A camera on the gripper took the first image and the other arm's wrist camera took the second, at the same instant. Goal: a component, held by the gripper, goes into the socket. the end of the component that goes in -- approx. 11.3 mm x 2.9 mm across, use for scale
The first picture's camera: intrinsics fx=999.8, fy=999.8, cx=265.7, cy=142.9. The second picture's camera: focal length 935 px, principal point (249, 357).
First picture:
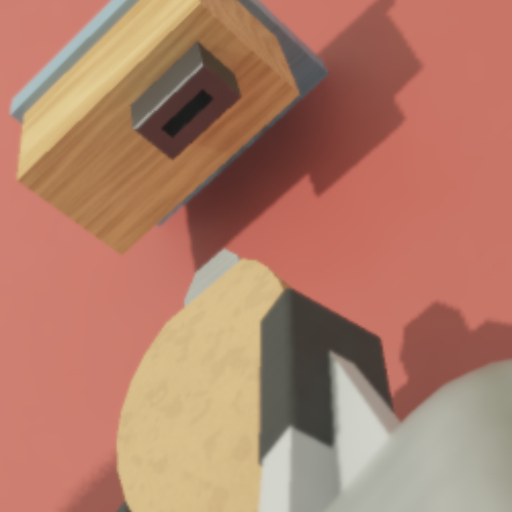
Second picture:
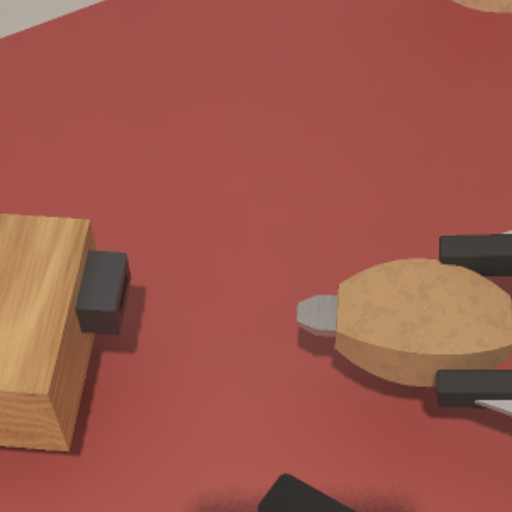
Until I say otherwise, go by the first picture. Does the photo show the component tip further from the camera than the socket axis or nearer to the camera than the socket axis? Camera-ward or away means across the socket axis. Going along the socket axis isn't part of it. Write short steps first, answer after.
The first picture: leading end at (213, 263), socket at (187, 113)
The second picture: leading end at (297, 313), socket at (123, 293)
Let g be the gap along the axis, d the offset away from the first picture's camera, and s the offset to the right in the first picture
s ≈ -0.4 mm
In the first picture it looks 23.7 mm out along the axis: 0.47 g + 0.88 d = 23.7
In the second picture it looks 45.7 mm out along the axis: 0.98 g + 0.06 d + 0.18 s = 45.7
Solving: g = 46.6 mm, d = 2.1 mm
Final answer: further
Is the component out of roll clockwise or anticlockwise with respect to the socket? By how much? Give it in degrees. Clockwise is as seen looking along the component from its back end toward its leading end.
clockwise, 1°
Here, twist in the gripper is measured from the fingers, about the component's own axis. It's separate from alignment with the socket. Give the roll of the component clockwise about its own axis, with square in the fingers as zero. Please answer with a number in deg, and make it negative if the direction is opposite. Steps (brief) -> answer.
Across its leading end, its midline runs from (199, 275) to (227, 251)
Square in the fingers, that would run from (203, 277) to (223, 249)
So it's rolled about 15° clockwise
Final answer: 15
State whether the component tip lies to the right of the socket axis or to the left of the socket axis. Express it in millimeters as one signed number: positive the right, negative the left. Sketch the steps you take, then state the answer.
Leading end at (213, 263), socket at (187, 113)
Gap along the axis ≈ 46.5 mm
Pushed straight in, it lands at (186, 122)
Its miss has a component of 2.2 px to the left
Scale that way ≈ 5.12 px/mm
Offset = 2.2 / 5.12 = 0.4 mm
Final answer: -0.4
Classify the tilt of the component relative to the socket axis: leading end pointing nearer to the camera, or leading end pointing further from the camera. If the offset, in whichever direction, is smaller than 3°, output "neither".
neither
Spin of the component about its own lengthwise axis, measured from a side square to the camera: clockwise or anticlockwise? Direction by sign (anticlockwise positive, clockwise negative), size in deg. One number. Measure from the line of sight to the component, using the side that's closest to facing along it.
35
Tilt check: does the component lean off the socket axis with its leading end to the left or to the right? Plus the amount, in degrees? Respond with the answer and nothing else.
0°
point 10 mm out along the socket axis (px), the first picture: (192, 138)
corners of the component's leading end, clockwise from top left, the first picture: (195, 272), (223, 248), (230, 254), (202, 277)
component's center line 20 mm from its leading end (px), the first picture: (230, 348)
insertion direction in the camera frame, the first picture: [-0.16, -0.49, 0.86]
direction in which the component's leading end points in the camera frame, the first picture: [-0.16, -0.49, 0.86]
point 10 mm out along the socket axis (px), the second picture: (160, 296)
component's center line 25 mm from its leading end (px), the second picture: (392, 320)
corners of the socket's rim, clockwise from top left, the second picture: (126, 272), (127, 280), (120, 315), (119, 308)
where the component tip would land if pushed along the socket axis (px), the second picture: (123, 301)
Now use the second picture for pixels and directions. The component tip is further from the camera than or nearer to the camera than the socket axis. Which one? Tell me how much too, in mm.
further, 0.2 mm
